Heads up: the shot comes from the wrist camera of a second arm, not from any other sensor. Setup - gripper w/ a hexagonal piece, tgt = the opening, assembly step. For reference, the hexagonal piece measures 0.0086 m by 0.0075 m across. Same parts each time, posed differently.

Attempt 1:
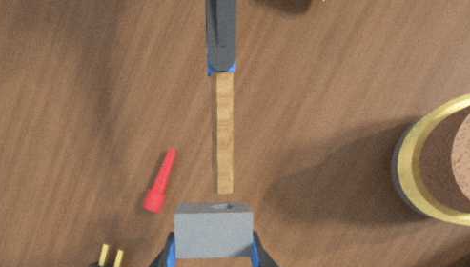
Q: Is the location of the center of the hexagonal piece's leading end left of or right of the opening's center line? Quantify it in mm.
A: 0.0 mm
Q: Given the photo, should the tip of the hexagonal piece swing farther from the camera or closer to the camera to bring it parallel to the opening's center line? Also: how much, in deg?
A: 0 deg
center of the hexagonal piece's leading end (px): (222, 192)
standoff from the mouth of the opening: 6.0 mm

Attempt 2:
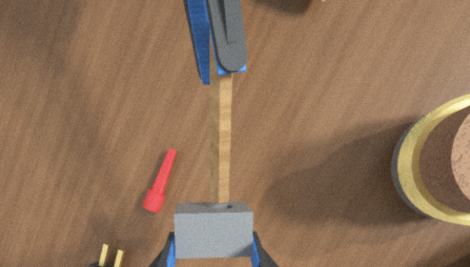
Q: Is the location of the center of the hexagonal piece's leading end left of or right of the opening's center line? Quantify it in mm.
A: left, 1.1 mm
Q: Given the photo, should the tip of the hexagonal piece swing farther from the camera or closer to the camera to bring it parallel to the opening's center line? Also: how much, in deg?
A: closer, 15 deg
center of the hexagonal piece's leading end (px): (219, 199)
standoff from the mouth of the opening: 3.4 mm

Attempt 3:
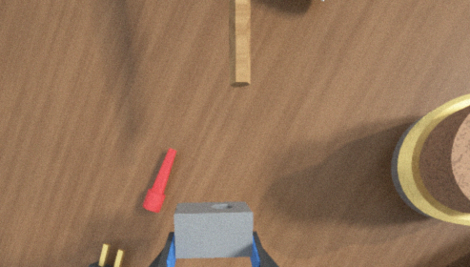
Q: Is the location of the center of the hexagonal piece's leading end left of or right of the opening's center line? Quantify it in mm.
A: right, 7.0 mm
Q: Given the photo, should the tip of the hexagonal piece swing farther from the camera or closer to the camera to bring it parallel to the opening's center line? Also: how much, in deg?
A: farther, 7 deg
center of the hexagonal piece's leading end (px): (239, 84)
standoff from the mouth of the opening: 48.9 mm

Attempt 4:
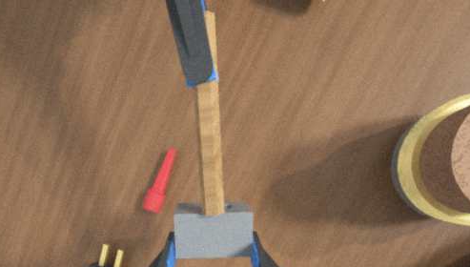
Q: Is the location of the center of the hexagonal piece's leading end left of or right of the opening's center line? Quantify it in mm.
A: left, 3.8 mm
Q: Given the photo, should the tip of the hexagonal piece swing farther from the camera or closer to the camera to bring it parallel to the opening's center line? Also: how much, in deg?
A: closer, 3 deg
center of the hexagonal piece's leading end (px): (213, 212)
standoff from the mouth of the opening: 0.4 mm

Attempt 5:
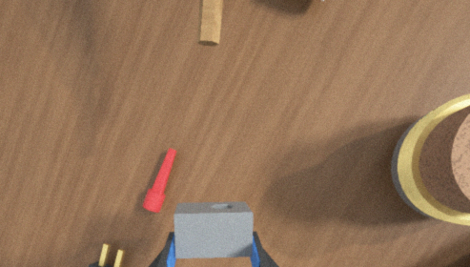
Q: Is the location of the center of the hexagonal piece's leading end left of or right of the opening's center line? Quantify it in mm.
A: left, 5.2 mm
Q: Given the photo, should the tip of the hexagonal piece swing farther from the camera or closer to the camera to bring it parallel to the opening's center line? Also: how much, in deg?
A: 0 deg
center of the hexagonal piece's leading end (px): (207, 43)
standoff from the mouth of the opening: 62.5 mm

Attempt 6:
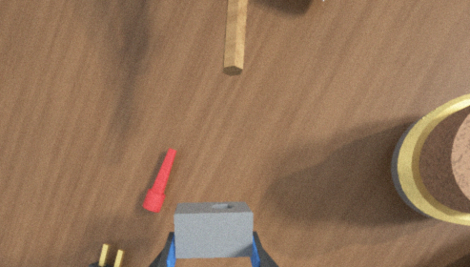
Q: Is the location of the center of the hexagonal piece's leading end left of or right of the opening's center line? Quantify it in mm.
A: right, 4.0 mm
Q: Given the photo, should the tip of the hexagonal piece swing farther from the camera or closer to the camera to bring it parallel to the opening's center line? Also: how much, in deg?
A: farther, 17 deg
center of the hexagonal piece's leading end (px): (232, 71)
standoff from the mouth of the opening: 53.1 mm

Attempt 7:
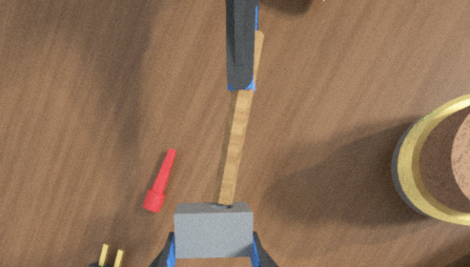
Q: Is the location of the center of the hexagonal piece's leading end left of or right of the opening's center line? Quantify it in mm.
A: left, 0.1 mm
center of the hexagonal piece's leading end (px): (222, 202)
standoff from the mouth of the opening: 0.9 mm
